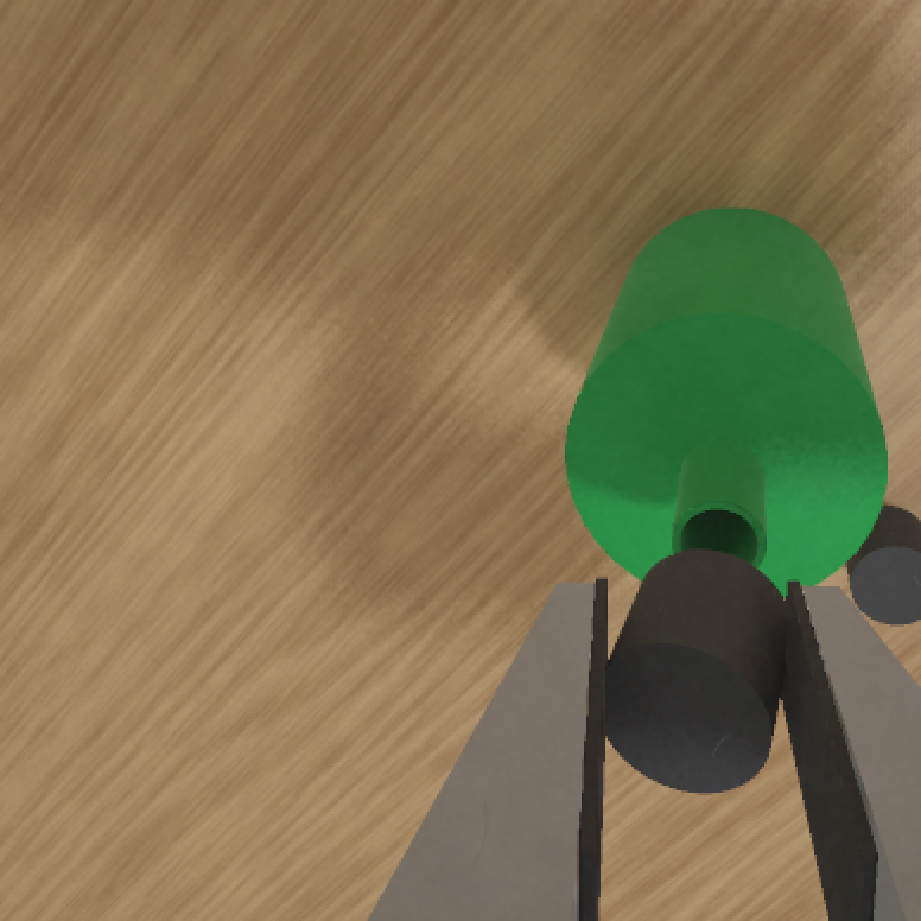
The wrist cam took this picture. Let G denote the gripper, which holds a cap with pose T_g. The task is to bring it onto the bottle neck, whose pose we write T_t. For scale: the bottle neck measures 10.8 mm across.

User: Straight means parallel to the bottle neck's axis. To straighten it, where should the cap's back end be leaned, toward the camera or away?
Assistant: It should be leaned toward the camera.
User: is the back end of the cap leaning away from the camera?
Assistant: yes
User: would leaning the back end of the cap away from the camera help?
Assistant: no
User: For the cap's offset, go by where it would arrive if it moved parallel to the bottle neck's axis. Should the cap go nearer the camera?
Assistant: Yes
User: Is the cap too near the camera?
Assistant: No
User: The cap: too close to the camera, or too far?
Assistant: Too far
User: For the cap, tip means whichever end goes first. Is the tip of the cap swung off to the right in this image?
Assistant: Yes.
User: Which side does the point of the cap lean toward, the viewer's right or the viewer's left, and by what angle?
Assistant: The viewer's right, 9°
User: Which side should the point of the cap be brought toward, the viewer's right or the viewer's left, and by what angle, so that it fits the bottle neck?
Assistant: The viewer's left, 9°
